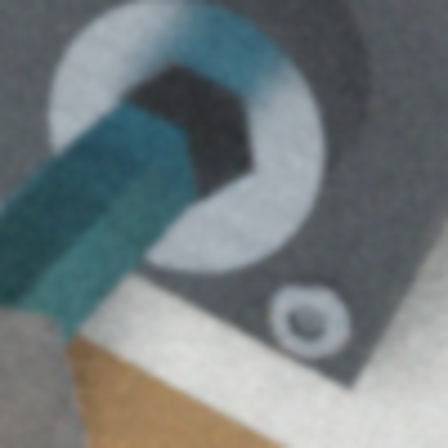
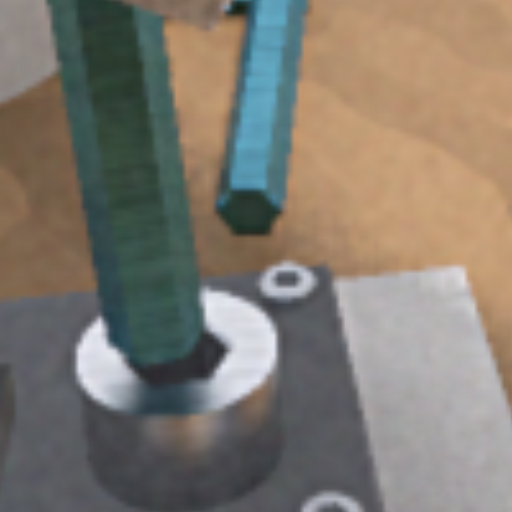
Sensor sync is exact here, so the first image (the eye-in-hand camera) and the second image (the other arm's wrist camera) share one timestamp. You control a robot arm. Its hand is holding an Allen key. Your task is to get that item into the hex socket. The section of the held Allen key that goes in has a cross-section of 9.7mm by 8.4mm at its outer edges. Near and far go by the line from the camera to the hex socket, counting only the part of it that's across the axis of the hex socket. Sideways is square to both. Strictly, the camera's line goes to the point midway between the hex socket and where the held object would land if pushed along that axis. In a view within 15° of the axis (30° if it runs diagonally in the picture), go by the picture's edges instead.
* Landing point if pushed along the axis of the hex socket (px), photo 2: (160, 363)
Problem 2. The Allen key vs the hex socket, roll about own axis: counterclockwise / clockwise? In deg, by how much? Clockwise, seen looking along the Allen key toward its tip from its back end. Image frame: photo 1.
3.0° counterclockwise
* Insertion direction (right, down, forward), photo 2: [0.05, 0.90, 0.43]
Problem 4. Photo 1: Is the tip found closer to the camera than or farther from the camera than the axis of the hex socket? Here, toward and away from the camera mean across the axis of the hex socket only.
Farther
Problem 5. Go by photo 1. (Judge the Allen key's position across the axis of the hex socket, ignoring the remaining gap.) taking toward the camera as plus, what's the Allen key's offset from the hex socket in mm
-2.0 mm
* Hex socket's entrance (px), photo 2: (176, 350)
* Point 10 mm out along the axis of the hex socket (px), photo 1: (131, 201)
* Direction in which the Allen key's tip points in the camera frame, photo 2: [0.09, 0.90, 0.43]
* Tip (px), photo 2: (157, 338)
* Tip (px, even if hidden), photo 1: (138, 165)
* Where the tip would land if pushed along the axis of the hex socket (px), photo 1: (153, 147)
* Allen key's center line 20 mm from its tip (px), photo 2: (129, 164)
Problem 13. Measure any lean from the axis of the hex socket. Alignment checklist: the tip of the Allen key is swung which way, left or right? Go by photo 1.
right
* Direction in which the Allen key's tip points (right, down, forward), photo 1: [0.42, -0.56, 0.71]
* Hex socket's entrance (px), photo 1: (183, 139)
